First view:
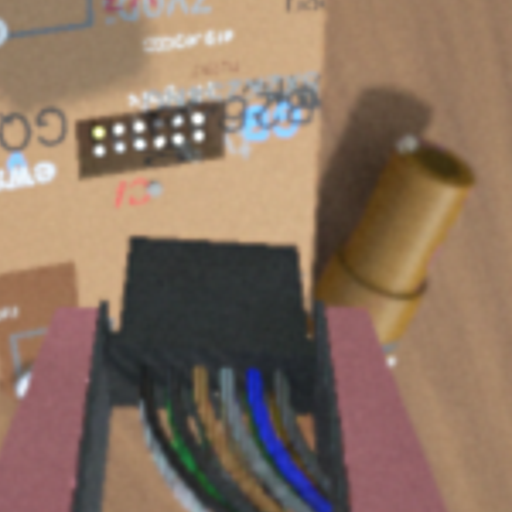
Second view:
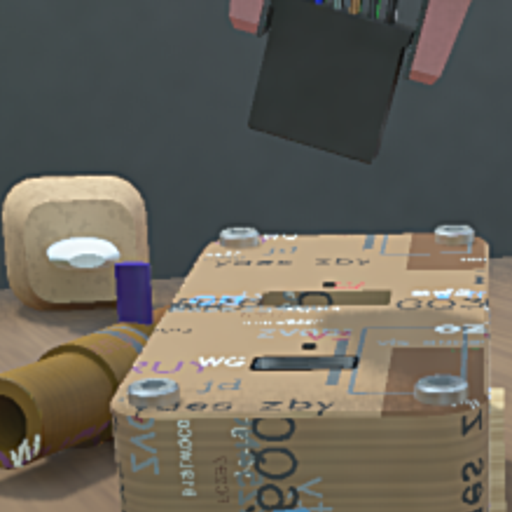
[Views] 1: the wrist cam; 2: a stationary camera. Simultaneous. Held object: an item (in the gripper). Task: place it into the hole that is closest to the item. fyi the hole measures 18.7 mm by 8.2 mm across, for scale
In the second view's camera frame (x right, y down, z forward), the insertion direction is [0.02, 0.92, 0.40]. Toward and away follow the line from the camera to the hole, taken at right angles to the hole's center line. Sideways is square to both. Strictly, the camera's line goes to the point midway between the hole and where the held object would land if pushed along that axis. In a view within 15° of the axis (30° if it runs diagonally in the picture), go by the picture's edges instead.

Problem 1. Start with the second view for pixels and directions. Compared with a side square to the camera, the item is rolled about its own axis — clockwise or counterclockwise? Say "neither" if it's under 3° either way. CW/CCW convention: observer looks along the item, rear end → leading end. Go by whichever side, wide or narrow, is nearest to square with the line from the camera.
Clockwise
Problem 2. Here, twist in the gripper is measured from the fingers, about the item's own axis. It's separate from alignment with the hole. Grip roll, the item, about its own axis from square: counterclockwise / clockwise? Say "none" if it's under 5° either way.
none
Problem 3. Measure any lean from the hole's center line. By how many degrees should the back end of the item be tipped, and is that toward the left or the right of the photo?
17°, toward the left.
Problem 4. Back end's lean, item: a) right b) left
a
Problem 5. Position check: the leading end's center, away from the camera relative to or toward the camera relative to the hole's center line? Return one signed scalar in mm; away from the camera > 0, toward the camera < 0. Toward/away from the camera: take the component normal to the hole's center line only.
+5
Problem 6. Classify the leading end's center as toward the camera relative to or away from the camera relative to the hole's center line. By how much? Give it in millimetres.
Away, 5 mm
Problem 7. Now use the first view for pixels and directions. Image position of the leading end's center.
(211, 267)
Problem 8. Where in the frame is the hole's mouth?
(152, 139)
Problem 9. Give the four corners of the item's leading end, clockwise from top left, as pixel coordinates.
(129, 233), (298, 243), (290, 299), (127, 290)
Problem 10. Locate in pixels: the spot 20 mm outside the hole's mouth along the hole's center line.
(197, 222)
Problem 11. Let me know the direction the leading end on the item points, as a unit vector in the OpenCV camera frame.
[0.00, -0.62, 0.78]
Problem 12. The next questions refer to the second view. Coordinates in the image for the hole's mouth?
(325, 298)
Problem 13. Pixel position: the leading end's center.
(313, 142)
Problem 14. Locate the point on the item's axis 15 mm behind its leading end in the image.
(339, 35)
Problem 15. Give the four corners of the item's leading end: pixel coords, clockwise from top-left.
(246, 127), (256, 120), (377, 156), (371, 165)
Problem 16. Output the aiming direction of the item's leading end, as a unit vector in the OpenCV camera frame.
[-0.27, 0.89, 0.38]
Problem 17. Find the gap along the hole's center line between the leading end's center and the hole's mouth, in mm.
21 mm
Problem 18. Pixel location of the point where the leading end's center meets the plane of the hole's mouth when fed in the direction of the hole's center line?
(319, 288)
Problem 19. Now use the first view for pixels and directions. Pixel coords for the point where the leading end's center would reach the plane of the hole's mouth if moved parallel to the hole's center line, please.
(163, 176)
